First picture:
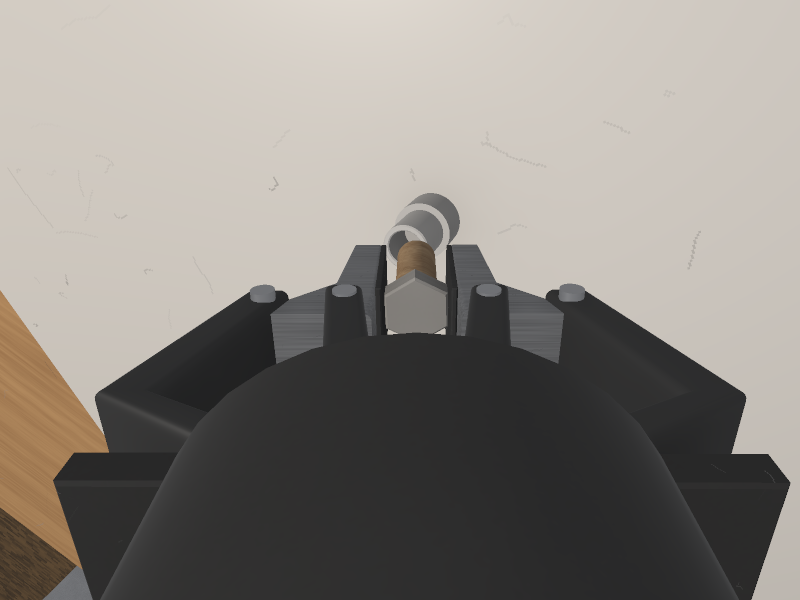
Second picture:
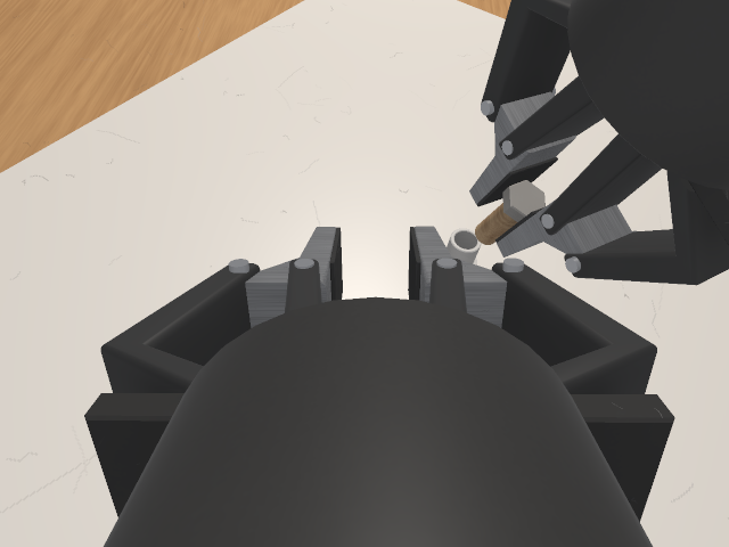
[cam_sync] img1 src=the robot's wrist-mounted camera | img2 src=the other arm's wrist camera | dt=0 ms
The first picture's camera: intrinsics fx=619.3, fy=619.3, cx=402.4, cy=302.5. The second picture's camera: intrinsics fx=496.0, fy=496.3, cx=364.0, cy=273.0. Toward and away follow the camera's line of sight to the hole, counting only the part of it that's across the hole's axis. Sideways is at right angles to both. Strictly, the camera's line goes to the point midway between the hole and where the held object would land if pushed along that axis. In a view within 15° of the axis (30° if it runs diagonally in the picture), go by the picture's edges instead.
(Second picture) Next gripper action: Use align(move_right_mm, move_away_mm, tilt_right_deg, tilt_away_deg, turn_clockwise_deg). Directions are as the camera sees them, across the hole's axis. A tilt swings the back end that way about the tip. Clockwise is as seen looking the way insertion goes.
align(-6.3, 2.5, -16, 12, 0)
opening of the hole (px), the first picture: (405, 248)
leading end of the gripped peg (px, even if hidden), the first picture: (416, 255)
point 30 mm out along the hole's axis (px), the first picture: (362, 291)
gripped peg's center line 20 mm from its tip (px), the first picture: (416, 286)
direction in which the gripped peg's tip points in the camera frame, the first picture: [0.02, -0.44, 0.90]
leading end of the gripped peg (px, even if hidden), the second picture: (484, 235)
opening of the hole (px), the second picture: (466, 239)
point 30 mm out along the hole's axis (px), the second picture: (485, 189)
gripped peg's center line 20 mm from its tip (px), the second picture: (509, 214)
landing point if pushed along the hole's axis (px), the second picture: (478, 248)
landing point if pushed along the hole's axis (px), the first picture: (427, 244)
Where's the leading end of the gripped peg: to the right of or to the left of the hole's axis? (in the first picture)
right
